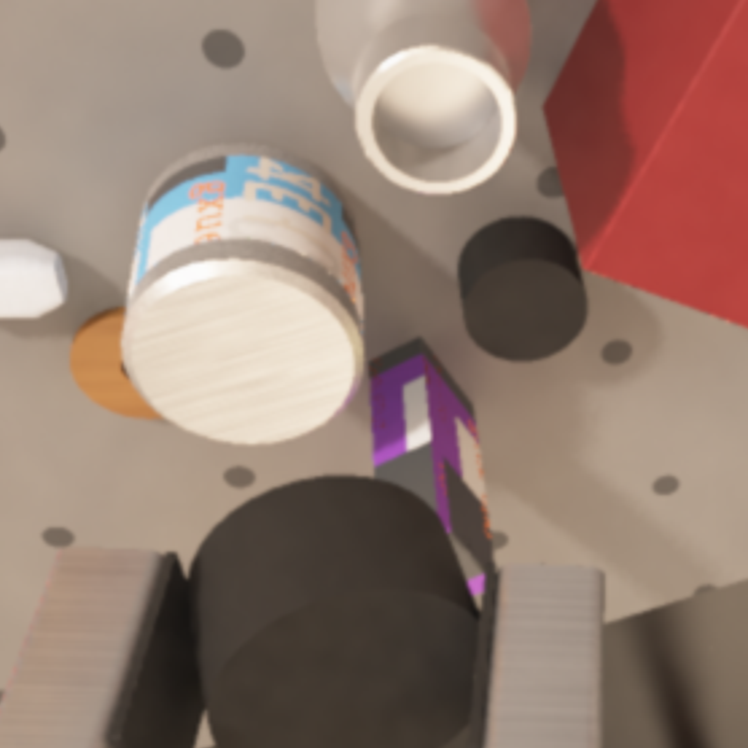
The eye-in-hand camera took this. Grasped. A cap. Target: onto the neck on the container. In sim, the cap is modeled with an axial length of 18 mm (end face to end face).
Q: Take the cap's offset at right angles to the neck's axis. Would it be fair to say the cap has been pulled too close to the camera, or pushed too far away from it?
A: pushed
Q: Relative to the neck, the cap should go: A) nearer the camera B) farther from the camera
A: A
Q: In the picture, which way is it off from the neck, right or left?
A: left
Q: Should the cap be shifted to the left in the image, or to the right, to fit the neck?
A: It should be shifted to the right.
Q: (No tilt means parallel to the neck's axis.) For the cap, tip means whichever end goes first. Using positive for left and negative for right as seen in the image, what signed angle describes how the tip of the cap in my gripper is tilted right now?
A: 11°
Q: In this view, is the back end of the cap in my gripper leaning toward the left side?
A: No
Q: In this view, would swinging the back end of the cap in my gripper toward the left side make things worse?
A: No
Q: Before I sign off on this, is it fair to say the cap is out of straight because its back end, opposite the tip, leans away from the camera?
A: No
